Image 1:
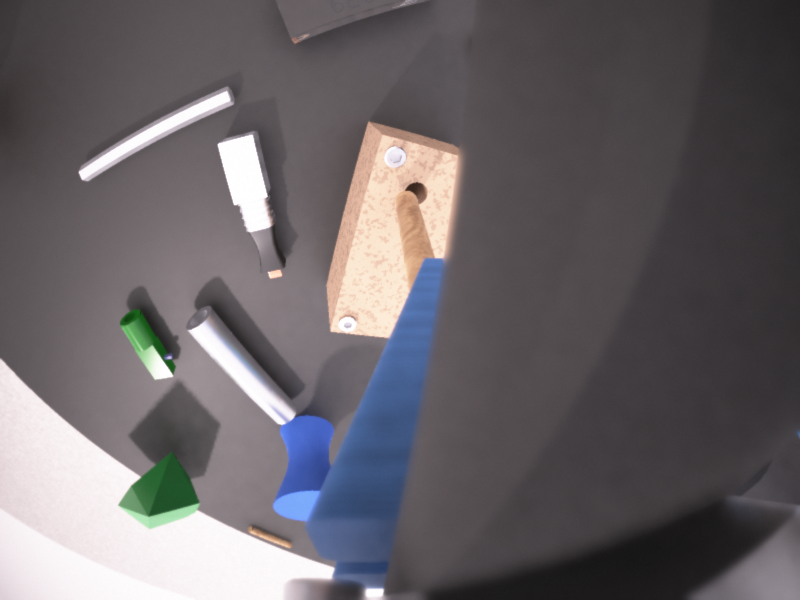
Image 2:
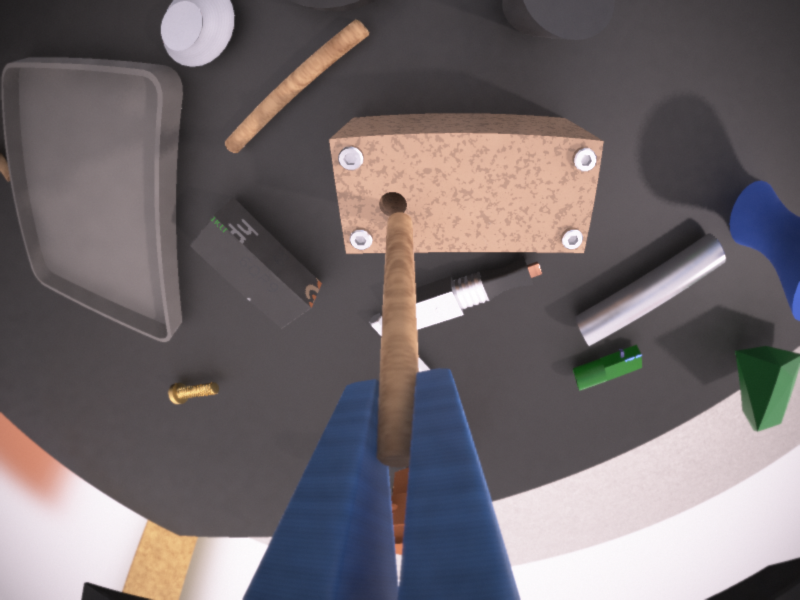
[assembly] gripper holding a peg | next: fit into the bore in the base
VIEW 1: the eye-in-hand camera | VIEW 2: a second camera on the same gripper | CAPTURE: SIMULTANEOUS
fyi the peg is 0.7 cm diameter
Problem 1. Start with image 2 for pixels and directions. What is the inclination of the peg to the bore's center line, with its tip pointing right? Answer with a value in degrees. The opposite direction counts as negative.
-6
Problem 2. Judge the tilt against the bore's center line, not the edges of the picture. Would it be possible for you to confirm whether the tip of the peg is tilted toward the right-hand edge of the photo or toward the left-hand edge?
It is tilted toward the left-hand edge.
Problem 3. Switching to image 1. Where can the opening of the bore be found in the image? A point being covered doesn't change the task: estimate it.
[415, 193]
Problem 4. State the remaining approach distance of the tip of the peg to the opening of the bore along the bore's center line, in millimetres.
3.6 mm
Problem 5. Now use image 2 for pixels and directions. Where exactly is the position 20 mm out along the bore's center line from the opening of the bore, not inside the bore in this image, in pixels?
[384, 238]
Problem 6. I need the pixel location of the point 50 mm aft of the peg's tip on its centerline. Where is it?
[399, 377]
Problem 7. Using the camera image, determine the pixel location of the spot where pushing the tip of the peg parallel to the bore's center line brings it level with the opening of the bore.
[400, 216]
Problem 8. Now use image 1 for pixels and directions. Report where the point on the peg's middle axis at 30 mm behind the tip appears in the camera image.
[416, 246]
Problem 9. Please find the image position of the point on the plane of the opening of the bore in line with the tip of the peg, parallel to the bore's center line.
[403, 196]
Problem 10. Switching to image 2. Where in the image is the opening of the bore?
[392, 204]
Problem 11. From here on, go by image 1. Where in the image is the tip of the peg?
[405, 200]
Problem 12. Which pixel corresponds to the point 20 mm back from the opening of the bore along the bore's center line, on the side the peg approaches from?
[433, 216]
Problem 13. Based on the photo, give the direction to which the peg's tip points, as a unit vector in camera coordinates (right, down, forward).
[-0.07, -0.57, 0.82]
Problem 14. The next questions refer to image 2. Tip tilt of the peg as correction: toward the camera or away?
As correction, the tip should be tilted 6° away from the camera.
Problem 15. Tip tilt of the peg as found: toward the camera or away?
As found, the tip is tilted 6° toward the camera.
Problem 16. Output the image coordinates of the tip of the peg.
[399, 221]
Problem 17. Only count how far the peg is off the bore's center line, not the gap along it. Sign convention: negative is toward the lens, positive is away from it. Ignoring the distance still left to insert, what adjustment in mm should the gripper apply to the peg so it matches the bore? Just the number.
-3.1
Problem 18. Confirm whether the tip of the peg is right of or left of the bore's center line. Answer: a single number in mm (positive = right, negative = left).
2.8
